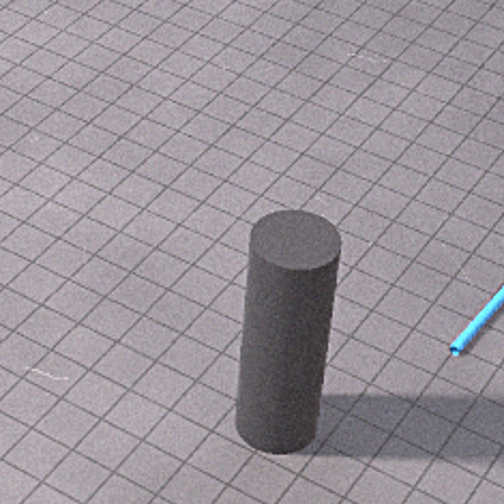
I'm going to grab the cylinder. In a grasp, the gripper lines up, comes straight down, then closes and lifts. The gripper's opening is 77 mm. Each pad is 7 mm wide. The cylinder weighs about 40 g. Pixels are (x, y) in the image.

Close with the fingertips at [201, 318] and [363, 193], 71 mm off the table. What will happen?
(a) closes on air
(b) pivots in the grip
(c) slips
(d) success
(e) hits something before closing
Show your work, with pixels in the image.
Way in: clear.
The fingers overlap it by 8 mm from their tips.
Width at the pads: 26 mm
Once gripped, the pads press on it head-on.
Weight: about 40 g
Center of mass: [285, 335], 3 mm horizontally from the middle of where it's gripped
The pads can hold that.
Answer: d
